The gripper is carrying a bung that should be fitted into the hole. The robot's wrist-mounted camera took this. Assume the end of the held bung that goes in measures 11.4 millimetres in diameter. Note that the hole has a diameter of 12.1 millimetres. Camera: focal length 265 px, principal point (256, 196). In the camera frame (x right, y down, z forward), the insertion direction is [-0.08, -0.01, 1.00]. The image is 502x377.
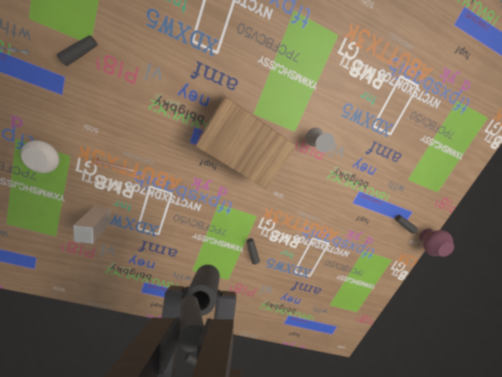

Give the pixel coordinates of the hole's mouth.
(199, 300)
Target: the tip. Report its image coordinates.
(189, 303)
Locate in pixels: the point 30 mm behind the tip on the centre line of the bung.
(191, 331)
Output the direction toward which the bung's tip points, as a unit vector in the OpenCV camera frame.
[-0.28, -0.03, 0.96]
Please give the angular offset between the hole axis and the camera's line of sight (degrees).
23°
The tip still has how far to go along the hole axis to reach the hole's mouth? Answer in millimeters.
6.8 mm
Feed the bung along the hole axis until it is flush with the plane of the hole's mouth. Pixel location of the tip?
(191, 299)
